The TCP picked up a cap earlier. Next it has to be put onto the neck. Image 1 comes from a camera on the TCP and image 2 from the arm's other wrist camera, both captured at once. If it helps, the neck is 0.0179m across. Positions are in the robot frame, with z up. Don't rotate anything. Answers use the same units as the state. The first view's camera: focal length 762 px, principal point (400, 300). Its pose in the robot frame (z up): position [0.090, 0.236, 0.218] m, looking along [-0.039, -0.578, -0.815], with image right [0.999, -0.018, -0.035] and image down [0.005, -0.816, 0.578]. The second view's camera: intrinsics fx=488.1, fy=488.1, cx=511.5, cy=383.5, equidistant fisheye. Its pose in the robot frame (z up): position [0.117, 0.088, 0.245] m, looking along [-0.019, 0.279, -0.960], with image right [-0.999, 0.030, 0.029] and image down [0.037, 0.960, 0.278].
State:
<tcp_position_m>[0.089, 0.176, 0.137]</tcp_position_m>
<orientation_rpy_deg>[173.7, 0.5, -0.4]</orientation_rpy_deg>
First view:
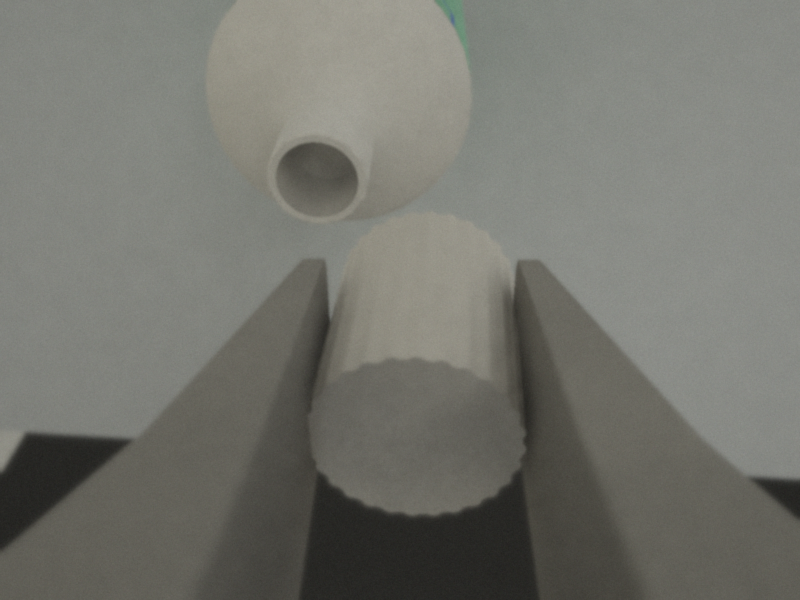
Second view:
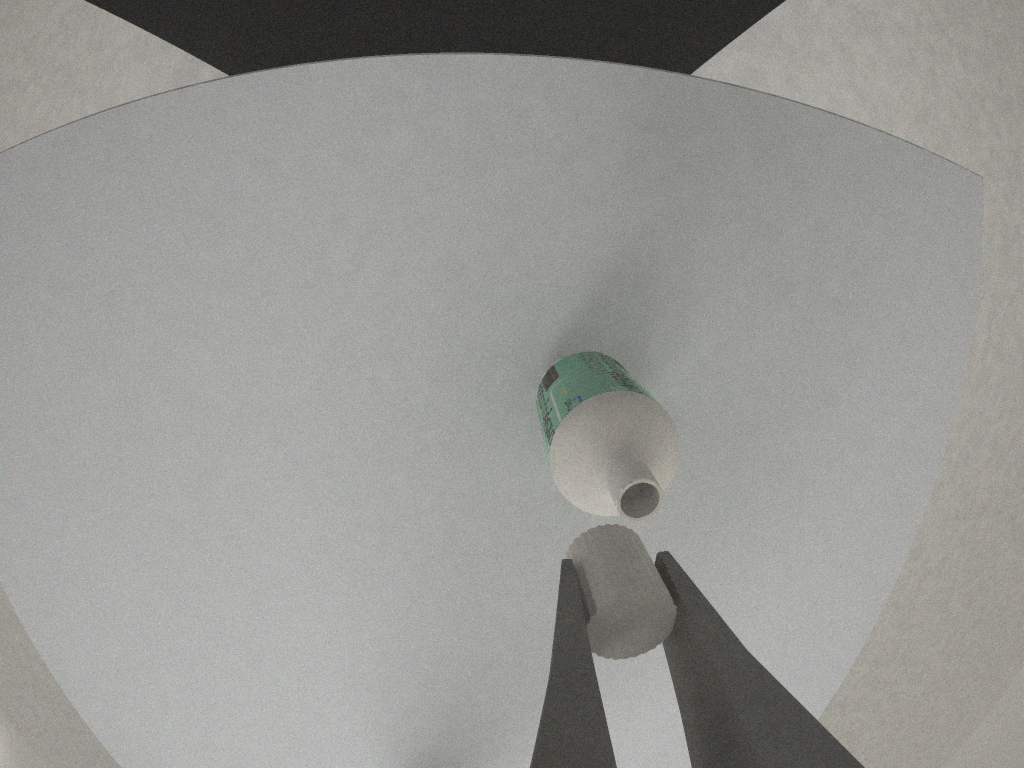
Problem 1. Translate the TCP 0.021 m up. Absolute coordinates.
[0.089, 0.176, 0.158]
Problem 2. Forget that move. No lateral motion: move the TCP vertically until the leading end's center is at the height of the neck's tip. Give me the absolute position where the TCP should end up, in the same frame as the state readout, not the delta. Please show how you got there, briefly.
Now at [0.089, 0.176, 0.137]
Move by [0.000, 0.000, -0.032]
x: 0.089 + 0.000 = 0.089
y: 0.176 + 0.000 = 0.176
z: 0.137 - 0.032 = 0.105
Answer: [0.089, 0.176, 0.105]
